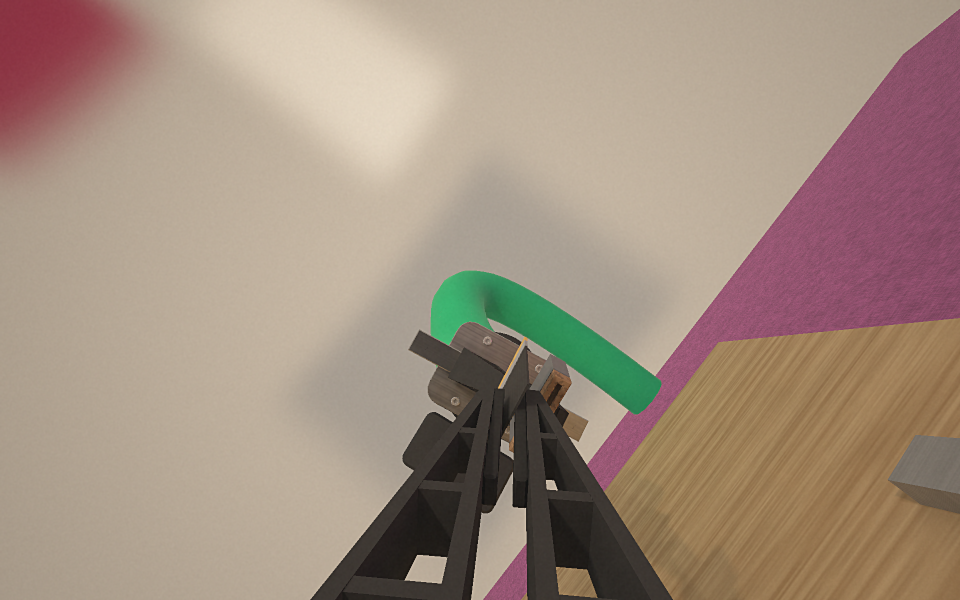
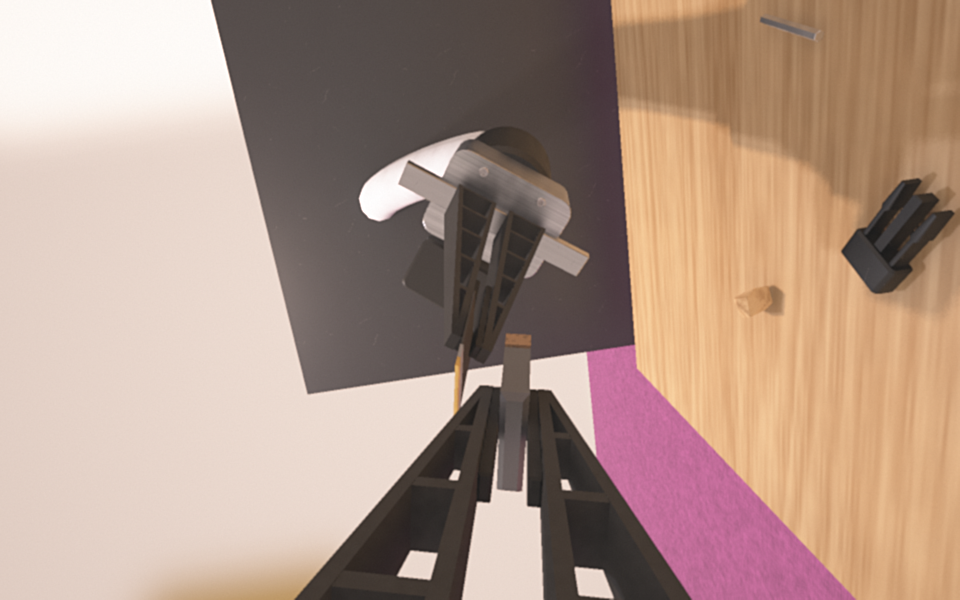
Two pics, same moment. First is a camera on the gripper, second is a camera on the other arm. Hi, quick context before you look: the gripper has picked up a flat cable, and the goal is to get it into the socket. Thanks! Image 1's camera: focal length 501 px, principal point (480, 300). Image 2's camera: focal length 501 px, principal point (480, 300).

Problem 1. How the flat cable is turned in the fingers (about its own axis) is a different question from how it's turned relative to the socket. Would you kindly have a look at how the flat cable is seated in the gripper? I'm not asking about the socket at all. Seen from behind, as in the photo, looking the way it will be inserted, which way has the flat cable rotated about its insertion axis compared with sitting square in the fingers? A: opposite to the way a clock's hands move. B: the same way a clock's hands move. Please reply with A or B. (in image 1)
B
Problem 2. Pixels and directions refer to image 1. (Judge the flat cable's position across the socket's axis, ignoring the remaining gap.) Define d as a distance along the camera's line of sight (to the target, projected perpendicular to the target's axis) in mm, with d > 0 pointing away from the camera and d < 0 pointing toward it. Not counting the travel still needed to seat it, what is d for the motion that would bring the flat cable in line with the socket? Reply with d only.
15
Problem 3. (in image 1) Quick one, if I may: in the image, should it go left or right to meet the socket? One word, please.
right
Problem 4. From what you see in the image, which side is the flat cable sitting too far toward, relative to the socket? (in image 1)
The left
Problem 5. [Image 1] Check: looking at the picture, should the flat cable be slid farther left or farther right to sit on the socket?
Farther right
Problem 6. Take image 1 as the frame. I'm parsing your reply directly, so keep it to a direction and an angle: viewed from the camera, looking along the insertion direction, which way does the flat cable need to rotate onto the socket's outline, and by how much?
clockwise 2.4°
